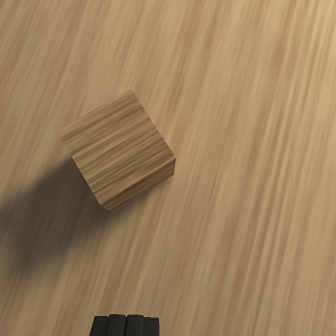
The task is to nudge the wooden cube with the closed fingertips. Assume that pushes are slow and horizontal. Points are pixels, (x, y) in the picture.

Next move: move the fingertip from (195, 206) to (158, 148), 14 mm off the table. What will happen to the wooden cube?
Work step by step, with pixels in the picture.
In the picture, it goes mostly up.
The center of mass is at (120, 155). Projected to the push's height, it's at (122, 159).
The push's line passes right of the center of mass.
Pushing up, right of the center of mass, turns it counterclockwise.
Answer: It slides, and turns counterclockwise by about 30° (seen from above).
